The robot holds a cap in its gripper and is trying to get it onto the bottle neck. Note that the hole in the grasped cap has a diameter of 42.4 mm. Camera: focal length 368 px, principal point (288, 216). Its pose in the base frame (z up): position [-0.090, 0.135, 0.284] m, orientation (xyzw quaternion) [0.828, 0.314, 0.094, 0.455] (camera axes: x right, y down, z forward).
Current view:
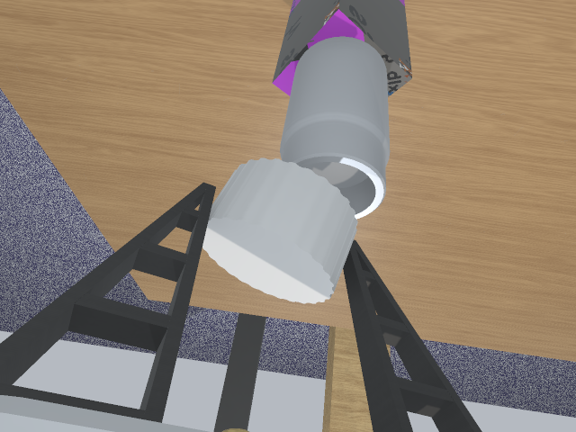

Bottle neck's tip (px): (330, 192)
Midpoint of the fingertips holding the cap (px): (281, 218)
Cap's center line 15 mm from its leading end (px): (274, 242)
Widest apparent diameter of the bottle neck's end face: 104 px
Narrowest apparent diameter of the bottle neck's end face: 66 px
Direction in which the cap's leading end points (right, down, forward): [0.39, -0.76, 0.51]
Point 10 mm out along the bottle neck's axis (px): (328, 214)
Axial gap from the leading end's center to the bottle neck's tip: 13.6 mm
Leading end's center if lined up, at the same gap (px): (328, 222)
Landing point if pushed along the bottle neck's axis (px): (296, 178)
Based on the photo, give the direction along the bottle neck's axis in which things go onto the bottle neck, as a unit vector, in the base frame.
[0.00, 0.00, -1.00]
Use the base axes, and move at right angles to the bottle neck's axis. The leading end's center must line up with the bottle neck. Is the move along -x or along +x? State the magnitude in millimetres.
14.2 mm +x
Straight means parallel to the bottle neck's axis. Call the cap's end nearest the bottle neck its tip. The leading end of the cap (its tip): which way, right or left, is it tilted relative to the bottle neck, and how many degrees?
Right, 15°
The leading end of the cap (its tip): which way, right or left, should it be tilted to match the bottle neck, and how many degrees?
Left, 15°
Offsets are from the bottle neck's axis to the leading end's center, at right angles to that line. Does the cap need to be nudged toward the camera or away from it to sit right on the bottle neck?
Away from it
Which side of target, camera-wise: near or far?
Near.
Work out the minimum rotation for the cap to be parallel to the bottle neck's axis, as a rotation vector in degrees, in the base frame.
[-10, 12, 0]
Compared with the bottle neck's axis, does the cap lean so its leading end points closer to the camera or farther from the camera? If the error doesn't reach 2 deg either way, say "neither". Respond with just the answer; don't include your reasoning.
neither
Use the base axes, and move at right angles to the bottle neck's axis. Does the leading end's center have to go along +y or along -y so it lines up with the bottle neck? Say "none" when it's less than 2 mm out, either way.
+y
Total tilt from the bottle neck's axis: 15 deg
